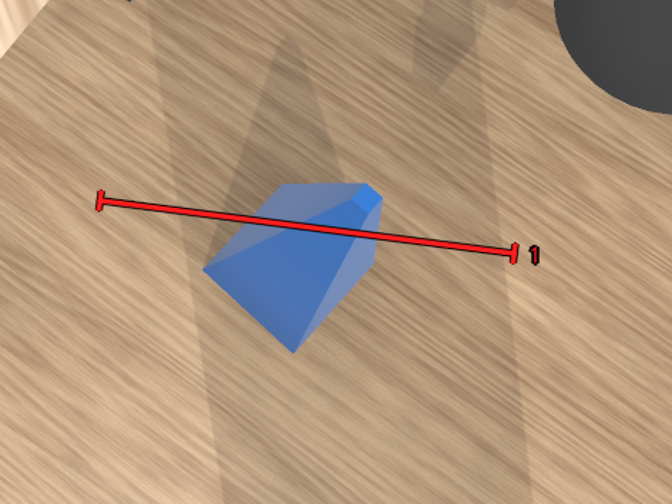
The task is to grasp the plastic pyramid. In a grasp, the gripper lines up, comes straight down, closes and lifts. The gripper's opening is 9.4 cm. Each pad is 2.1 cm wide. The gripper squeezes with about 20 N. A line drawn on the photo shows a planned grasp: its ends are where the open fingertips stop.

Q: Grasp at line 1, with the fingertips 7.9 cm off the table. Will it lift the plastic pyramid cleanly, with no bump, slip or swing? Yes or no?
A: Yes
